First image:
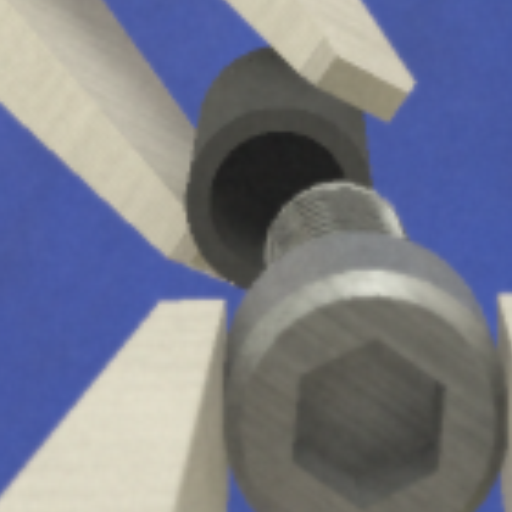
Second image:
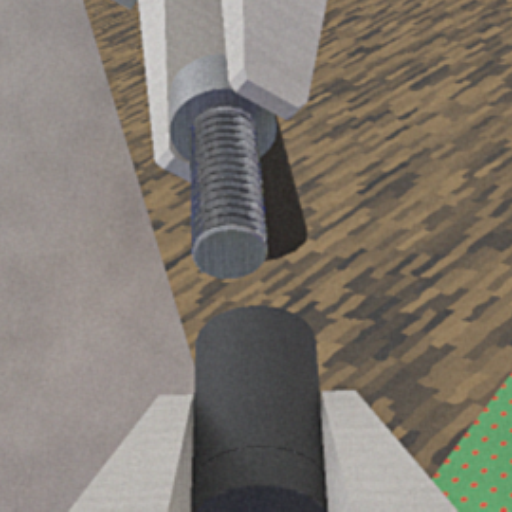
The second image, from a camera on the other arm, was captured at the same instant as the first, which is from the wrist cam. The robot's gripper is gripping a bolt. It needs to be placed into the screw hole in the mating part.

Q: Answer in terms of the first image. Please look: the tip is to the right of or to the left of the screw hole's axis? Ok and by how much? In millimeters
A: right, 4.8 mm
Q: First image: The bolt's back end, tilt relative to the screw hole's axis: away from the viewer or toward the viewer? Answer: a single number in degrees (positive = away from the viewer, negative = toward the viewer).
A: -2
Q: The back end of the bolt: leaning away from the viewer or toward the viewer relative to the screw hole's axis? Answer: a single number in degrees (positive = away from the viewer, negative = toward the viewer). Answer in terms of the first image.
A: -2
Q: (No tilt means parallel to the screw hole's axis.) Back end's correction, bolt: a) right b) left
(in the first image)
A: b
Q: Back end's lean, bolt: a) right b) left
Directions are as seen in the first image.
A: a
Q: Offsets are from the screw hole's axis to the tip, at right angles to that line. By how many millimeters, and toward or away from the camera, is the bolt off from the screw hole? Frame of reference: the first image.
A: 1.1 mm toward the camera.
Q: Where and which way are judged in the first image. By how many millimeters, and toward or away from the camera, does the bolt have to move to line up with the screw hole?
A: 1.1 mm away from the camera.
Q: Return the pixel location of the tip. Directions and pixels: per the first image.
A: x=336, y=253
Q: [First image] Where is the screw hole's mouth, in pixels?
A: x=279, y=201
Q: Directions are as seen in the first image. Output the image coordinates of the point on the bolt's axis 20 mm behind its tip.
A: x=351, y=330
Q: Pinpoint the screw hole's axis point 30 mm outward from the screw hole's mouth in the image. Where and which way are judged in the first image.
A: x=276, y=312
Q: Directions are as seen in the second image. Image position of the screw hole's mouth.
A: x=256, y=345
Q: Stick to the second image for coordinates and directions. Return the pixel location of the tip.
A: x=229, y=254
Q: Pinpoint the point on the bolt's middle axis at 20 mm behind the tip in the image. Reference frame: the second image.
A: x=225, y=164
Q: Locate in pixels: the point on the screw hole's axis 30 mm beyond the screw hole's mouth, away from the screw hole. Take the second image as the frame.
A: x=252, y=188
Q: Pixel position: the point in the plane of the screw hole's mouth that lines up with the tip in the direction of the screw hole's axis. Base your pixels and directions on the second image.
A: x=229, y=361
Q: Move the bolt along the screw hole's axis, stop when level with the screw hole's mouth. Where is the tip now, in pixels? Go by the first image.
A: x=333, y=187
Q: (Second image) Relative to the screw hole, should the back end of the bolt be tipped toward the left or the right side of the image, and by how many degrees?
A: Toward the right side, 2 degrees
